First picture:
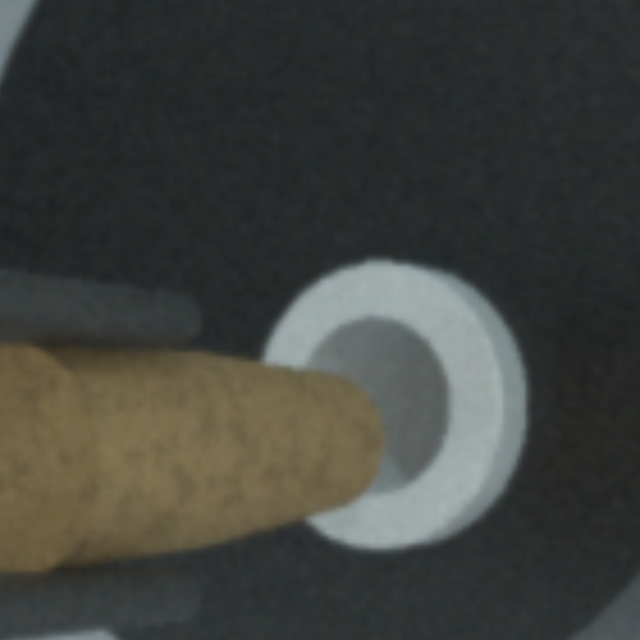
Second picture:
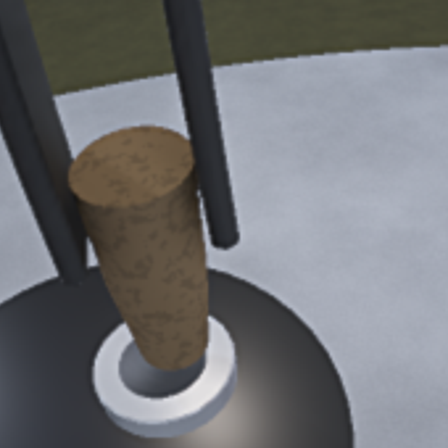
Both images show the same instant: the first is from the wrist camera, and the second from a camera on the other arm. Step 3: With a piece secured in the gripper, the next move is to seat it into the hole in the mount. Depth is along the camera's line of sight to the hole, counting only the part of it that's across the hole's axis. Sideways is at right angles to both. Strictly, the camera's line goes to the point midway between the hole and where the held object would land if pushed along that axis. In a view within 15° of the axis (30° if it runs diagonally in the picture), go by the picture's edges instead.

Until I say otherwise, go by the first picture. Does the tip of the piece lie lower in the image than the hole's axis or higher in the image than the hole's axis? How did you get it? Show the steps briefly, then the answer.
Tip at (326, 441), hole at (371, 405)
Gap along the axis ≈ 6.3 mm
Pushed straight in, it lands at (361, 440)
Its miss has a component of 34.4 px toward the bottom of the picture
Scale that way ≈ 10.51 px/mm
Offset = 34.4 / 10.51 = 3.3 mm
Answer: lower

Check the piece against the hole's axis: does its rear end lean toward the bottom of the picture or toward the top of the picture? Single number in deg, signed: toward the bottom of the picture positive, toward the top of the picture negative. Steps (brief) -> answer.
Tip at (326, 441)
30 mm back along its center line: (108, 454)
If it were straight, that would be at (122, 446)
The difference has a component of 8.4 px toward the bottom of the picture
At about 12.59 px/mm, that's 8.4 / 12.59 = 0.7 mm
Its rear end leans asin(0.7 / 30) = 1° that way, so its tip points toward the top of the picture
Answer: 1

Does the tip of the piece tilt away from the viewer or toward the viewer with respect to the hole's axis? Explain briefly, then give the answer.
If it were straight, the piece would be seen about 32° from end-on
It's seen about 35° from end-on
Its rear end leans 35 - 32 = 3° away from the viewer, so its tip points toward the viewer
Answer: toward

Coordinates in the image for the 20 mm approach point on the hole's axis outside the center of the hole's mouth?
(251, 405)

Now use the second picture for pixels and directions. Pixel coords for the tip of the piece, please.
(174, 340)

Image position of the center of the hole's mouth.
(162, 361)

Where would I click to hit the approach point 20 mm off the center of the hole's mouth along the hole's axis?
(139, 287)

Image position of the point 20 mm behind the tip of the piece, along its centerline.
(154, 264)

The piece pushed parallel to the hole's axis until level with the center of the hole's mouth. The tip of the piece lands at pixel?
(180, 361)
